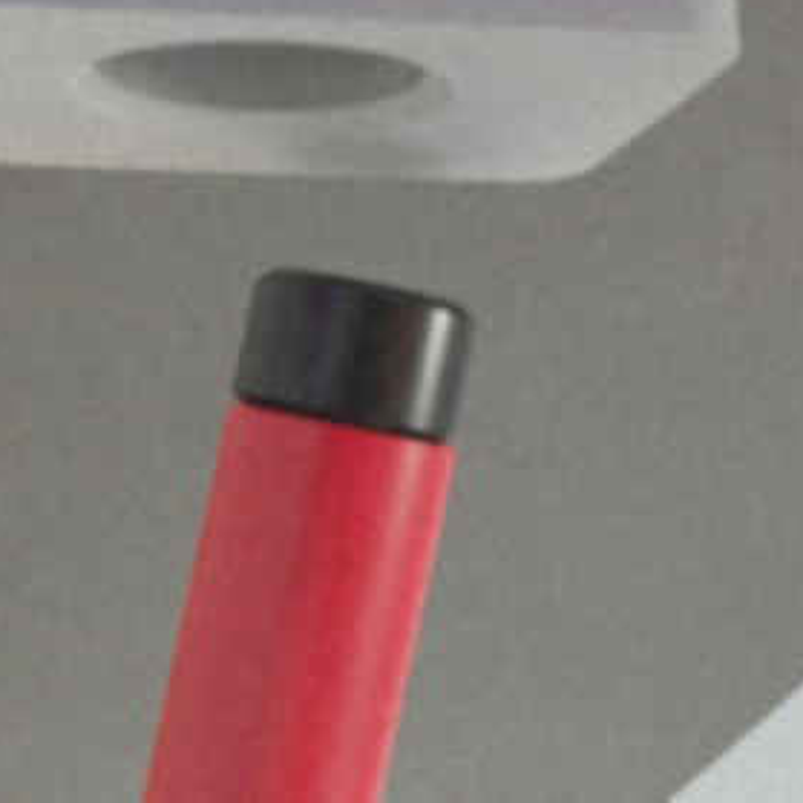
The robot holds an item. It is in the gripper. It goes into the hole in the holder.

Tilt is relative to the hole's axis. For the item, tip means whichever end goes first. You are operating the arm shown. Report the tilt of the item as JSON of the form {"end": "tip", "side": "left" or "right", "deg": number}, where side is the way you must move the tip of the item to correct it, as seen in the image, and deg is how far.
{"end": "tip", "side": "left", "deg": 12}
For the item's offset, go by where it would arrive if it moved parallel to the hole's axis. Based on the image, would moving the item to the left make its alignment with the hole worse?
No
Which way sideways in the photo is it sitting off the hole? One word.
right
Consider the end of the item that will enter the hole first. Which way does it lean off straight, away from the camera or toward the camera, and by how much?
Toward the camera, 3°
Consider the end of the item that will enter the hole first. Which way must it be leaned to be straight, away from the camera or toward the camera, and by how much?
Away from the camera, 3°
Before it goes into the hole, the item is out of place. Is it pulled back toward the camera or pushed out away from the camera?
Pushed out
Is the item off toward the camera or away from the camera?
away from the camera
